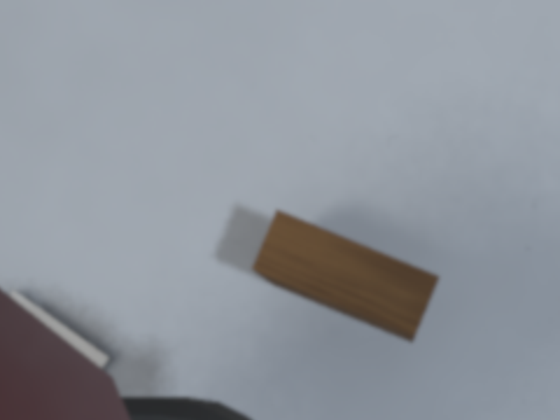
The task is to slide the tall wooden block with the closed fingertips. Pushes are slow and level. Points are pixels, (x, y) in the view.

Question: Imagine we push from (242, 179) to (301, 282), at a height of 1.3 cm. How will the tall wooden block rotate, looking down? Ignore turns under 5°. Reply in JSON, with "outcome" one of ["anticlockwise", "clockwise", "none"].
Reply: {"outcome": "anticlockwise"}
